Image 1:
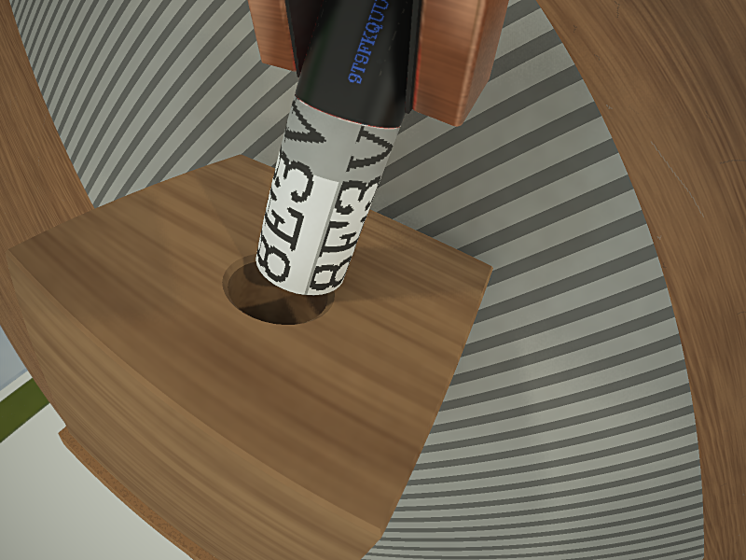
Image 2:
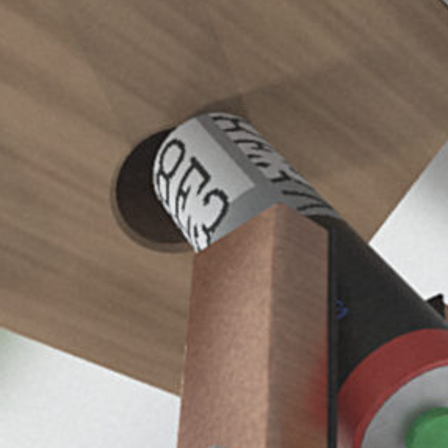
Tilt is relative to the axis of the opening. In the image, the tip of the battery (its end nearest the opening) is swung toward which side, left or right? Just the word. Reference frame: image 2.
left
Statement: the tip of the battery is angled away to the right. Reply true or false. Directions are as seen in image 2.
false
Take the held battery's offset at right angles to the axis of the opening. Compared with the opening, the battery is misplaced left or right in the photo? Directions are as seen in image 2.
Right
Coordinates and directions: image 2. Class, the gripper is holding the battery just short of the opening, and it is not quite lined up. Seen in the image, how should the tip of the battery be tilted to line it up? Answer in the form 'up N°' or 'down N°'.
down 2°
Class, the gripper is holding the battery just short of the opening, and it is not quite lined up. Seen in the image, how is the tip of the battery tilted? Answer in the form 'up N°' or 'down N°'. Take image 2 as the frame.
up 2°
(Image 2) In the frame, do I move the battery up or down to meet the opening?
down
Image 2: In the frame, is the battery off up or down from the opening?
up
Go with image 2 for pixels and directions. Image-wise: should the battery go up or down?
Down
